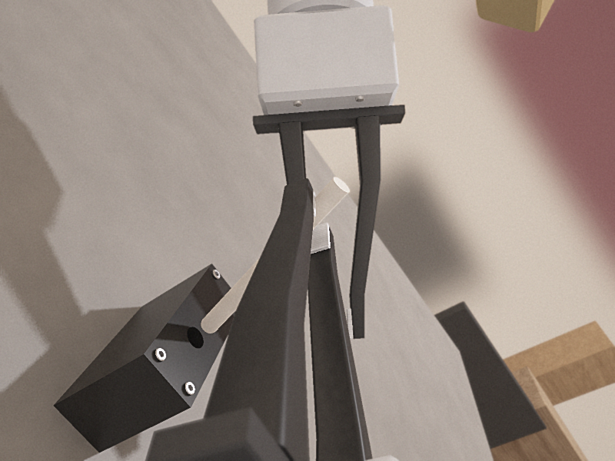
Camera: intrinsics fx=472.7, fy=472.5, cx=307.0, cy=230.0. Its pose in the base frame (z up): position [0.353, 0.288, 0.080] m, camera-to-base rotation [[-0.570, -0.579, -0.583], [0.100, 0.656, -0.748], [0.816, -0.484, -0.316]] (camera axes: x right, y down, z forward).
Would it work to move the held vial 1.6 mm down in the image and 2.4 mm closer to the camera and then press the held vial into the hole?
No. Tilt the held vial's back end 13° down in the image and 9° farther from the camera, pivoting on its tip. Then make that move, and slide it straight in.
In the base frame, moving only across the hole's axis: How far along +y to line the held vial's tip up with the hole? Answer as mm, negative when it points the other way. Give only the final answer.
2.9
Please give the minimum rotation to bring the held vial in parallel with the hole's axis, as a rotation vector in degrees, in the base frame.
[-3, -16, 0]
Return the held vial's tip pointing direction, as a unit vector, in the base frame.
[-0.27, 0.05, -0.96]
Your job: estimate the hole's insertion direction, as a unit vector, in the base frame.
[0.00, 0.00, -1.00]
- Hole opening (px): [195, 337]
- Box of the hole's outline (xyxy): [187, 326, 203, 348]
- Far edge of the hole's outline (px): [201, 334]
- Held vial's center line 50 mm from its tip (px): [270, 260]
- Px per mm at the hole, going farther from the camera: 1.3
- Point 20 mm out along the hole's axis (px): [227, 319]
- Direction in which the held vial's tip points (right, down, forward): [-0.62, 0.65, 0.42]
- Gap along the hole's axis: 7.2 mm
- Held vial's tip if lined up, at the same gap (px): [206, 331]
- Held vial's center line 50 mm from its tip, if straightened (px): [293, 278]
